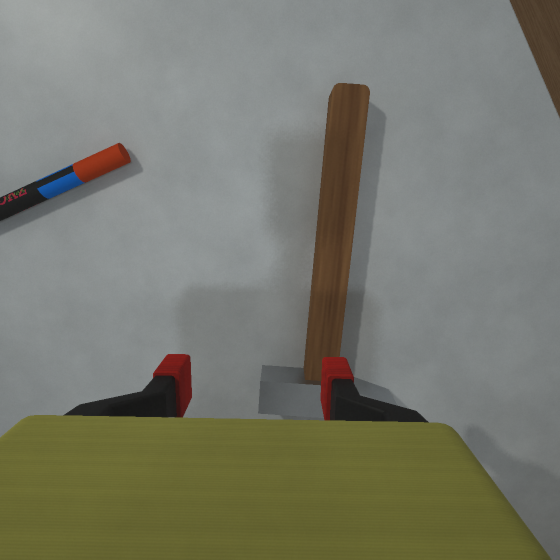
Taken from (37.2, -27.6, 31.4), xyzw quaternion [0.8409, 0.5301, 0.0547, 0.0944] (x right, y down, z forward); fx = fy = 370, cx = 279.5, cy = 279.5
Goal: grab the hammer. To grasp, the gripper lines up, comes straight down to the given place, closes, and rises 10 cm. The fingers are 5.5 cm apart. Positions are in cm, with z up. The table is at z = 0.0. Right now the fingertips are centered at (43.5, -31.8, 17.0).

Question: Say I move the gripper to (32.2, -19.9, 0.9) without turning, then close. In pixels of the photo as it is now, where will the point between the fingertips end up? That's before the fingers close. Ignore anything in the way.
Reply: (345, 92)

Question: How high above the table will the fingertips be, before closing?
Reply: 0.9 cm

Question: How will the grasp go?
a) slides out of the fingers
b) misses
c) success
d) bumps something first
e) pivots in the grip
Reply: e
